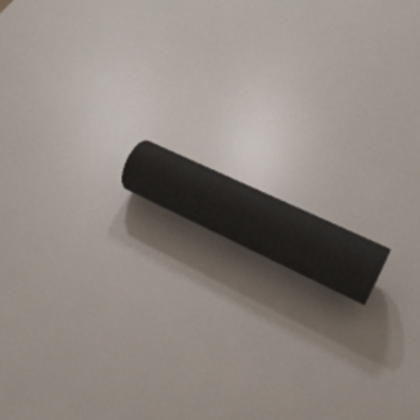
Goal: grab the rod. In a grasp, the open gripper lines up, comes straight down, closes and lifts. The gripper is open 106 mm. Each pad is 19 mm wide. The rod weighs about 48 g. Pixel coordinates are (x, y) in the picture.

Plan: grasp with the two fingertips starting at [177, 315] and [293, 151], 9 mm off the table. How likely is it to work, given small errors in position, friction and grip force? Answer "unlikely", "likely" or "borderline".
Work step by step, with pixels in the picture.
Way in: clear.
The fingers overlap it by 16 mm from their tips.
Width at the pads: 24 mm
Once gripped, the pads press on it head-on.
Weight: about 48 g
Center of mass: [248, 217], 2 mm horizontally from the middle of where it's gripped
The pads can hold that.
Answer: likely
